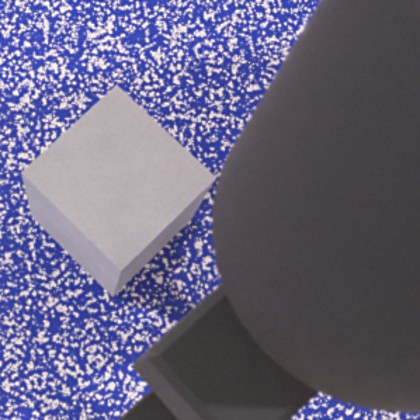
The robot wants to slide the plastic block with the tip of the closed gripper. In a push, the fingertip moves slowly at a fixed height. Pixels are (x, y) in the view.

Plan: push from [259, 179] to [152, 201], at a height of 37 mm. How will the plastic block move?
It slides, and turns clockwise by about 15° (seen from above).
